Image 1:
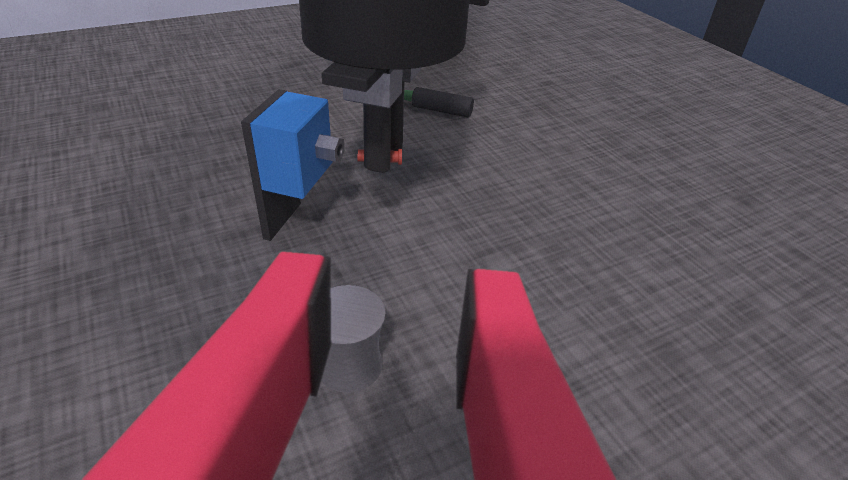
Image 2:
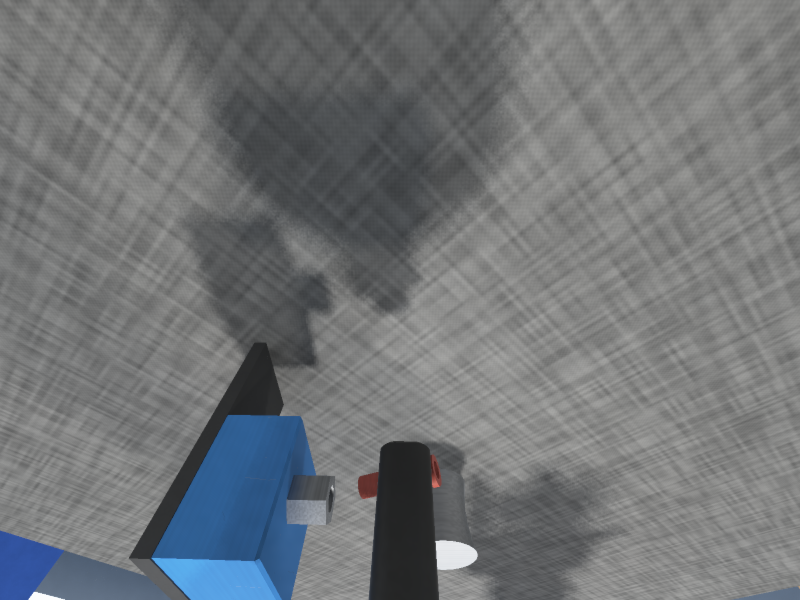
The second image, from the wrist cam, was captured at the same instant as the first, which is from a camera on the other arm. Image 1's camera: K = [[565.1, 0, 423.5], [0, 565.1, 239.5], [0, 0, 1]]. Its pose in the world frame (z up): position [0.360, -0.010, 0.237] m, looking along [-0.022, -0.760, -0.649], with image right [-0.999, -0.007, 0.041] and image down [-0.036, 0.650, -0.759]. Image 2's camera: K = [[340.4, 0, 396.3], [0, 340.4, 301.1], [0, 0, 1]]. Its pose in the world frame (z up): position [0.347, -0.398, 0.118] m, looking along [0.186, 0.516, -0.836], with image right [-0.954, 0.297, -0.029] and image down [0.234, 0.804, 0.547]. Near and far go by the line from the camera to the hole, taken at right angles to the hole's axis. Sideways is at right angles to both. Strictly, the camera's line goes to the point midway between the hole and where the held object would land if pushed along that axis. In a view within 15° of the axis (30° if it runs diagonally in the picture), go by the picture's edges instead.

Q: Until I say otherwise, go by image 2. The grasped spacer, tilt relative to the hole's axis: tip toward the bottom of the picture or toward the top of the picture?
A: Down

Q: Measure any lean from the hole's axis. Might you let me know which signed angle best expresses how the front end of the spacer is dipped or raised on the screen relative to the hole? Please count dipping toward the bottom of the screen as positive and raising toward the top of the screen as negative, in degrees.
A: +12°

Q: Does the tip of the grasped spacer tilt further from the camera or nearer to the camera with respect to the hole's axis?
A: Further

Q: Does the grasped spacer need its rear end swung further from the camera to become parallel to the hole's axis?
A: Yes

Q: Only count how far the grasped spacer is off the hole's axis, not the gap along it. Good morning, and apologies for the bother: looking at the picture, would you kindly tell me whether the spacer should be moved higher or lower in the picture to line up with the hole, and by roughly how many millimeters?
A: Lower, by 3.6 mm

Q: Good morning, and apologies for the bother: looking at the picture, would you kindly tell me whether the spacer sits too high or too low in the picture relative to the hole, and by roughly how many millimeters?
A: Too high, by 3.6 mm
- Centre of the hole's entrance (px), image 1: [339, 150]
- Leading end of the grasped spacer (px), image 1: [357, 155]
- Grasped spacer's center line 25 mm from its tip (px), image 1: [400, 156]
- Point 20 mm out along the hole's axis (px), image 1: [371, 156]
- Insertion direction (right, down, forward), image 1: [-0.95, -0.22, 0.20]
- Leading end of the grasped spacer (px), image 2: [362, 487]
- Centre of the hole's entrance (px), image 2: [330, 499]
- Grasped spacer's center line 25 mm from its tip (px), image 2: [434, 470]
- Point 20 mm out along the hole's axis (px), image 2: [391, 500]
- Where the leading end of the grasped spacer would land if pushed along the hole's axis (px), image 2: [331, 486]
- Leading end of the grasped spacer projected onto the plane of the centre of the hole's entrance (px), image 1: [341, 152]

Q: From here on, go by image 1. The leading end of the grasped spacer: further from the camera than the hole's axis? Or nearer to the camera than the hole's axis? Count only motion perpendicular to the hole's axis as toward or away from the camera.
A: Further

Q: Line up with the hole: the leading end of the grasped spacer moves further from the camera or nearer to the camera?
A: Nearer

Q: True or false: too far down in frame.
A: True

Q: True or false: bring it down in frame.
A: False
